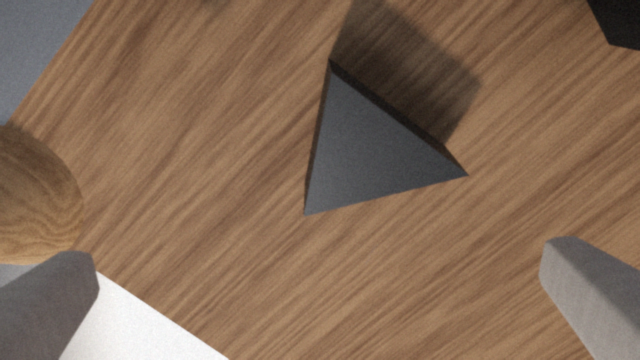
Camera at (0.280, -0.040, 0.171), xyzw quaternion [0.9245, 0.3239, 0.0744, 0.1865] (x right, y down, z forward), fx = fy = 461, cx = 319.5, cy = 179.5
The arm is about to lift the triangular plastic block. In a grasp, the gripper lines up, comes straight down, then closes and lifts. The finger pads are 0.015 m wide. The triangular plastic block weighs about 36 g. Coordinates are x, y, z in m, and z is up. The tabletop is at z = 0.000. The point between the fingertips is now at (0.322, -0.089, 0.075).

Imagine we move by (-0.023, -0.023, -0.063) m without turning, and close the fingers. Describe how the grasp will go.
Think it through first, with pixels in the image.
Open fingertips: (83, 182) and (377, 174)
Their height above the table: 0.012 m
Way in: a finger hits the triangular plastic block at (399, 192).
Answer: A finger hits the triangular plastic block on the way in.

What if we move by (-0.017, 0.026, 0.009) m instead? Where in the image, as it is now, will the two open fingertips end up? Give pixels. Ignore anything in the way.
(63, 168) and (606, 153)

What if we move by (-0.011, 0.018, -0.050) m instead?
(157, 130) and (491, 121)
